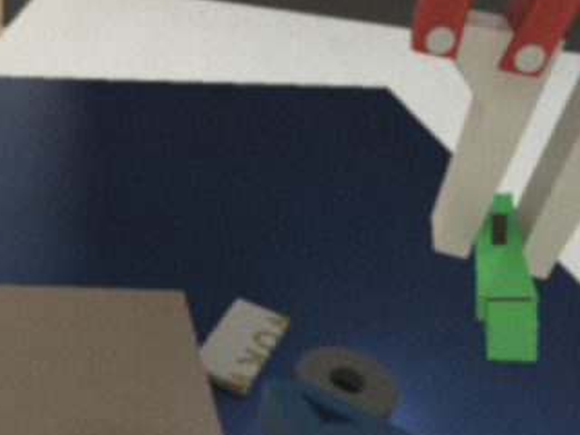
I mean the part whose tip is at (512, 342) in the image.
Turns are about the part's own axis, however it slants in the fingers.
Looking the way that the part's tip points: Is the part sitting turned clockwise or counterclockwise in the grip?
clockwise
